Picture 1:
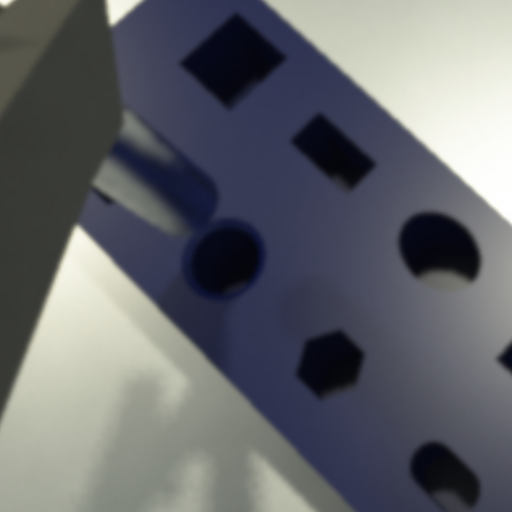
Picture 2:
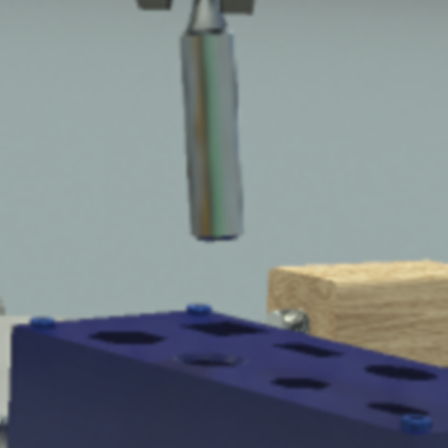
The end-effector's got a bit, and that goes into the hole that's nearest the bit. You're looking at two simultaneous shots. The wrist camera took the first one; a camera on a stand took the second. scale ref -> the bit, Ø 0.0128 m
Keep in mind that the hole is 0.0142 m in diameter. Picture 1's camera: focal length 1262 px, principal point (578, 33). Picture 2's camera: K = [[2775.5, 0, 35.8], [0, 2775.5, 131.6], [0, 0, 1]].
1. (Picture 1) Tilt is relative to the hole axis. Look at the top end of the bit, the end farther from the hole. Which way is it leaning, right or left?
Left

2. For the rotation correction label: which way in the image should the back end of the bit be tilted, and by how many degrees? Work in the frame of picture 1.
Right, 5.6°

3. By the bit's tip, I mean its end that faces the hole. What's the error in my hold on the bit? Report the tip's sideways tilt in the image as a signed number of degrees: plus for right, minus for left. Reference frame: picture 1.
5.6°

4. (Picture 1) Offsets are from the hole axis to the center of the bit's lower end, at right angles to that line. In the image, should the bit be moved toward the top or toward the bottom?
Bottom

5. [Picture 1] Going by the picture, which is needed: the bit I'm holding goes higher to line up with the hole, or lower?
lower

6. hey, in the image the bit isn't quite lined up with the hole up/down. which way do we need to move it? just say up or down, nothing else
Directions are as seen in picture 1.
down
